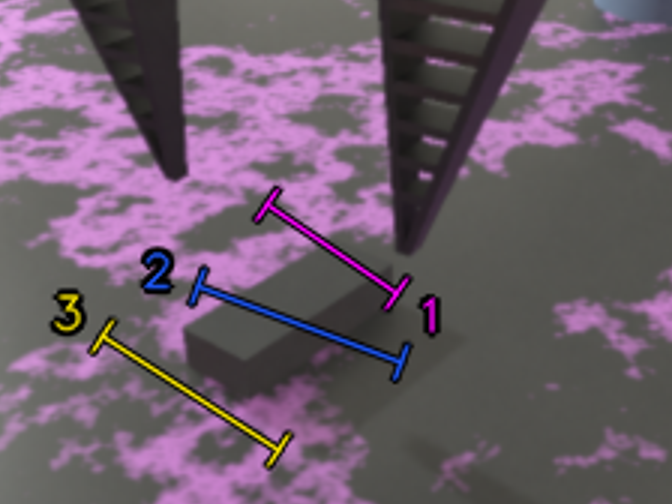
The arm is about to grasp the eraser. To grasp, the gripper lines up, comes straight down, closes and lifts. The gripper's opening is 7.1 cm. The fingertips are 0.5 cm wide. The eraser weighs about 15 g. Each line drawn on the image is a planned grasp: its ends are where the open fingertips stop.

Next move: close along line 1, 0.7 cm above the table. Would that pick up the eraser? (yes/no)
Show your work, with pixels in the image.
Open fingertips: [267, 204] and [396, 293]
Way in: clear.
The fingers overlap it by 0.6 cm from their tips.
They meet a corner or a slope.
That's too steep for friction to hold.
Answer: no
